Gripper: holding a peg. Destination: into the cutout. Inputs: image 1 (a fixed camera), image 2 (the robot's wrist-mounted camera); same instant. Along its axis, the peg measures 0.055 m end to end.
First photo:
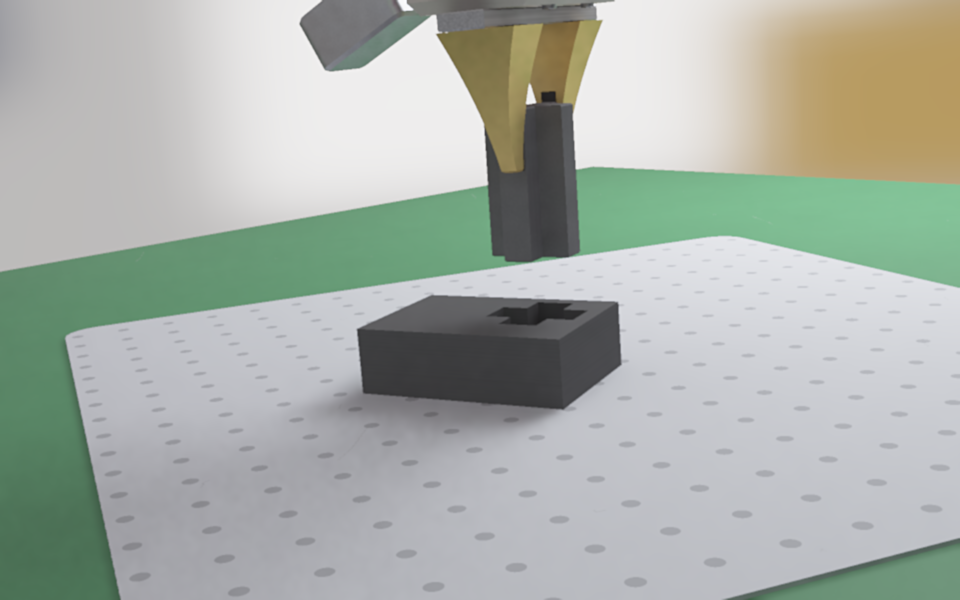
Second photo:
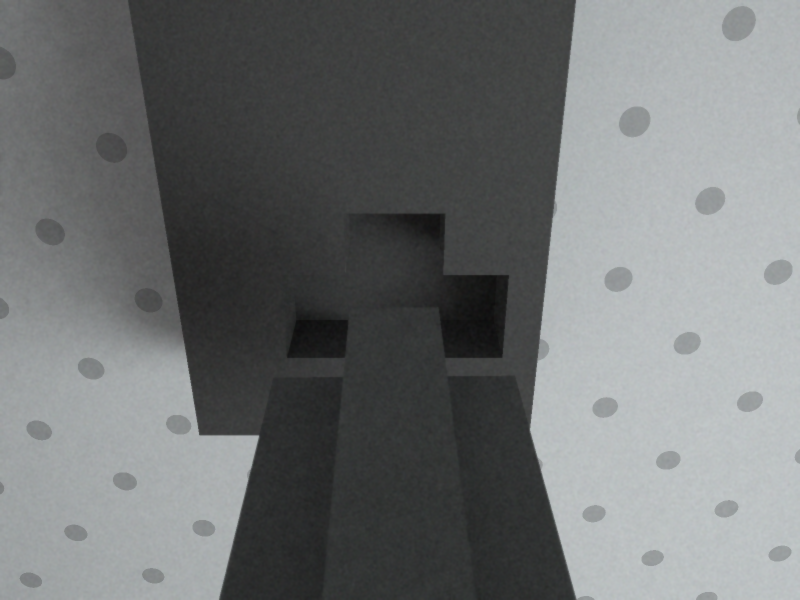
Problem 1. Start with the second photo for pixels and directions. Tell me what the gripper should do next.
It's lined up and straight, so slide it straight in.
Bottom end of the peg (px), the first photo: [536, 254]
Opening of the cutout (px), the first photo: [537, 313]
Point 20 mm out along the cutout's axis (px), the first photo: [533, 261]
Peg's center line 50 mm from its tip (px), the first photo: [528, 119]
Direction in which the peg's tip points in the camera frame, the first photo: [0.07, 0.98, 0.21]
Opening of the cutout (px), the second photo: [394, 317]
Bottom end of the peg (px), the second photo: [394, 407]
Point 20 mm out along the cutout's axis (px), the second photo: [393, 390]
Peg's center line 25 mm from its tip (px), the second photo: [396, 555]
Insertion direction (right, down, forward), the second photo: [0.00, -0.47, 0.88]
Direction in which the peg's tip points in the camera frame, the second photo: [-0.01, -0.47, 0.88]
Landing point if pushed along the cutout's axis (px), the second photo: [395, 323]
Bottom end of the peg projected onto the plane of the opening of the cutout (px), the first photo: [539, 313]
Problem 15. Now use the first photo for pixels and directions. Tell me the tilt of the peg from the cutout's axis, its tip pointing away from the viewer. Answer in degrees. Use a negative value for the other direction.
-1
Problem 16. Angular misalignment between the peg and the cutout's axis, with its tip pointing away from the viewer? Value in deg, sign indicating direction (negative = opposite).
-1
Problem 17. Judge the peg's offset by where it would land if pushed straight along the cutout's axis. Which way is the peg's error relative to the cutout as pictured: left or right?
Right
